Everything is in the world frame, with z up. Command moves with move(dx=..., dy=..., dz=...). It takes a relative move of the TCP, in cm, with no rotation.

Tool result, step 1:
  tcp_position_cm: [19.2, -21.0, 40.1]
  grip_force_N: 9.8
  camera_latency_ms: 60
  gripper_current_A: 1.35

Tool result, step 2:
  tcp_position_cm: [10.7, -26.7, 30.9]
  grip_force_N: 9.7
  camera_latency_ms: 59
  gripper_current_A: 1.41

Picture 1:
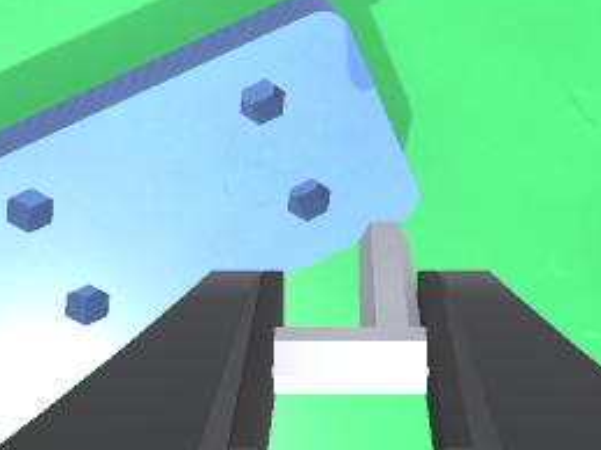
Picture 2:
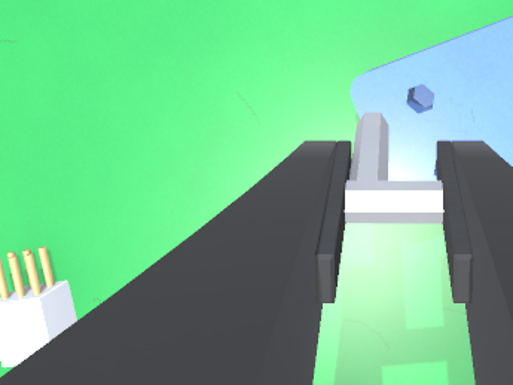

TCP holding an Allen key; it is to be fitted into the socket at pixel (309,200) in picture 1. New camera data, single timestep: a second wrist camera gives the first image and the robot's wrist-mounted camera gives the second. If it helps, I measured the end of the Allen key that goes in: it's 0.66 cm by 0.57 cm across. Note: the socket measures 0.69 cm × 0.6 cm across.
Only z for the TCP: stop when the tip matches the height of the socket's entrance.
move(dx=0.0, dy=0.0, dz=-1.8)
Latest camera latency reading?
59 ms
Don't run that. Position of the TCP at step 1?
[19.2, -21.0, 40.1]
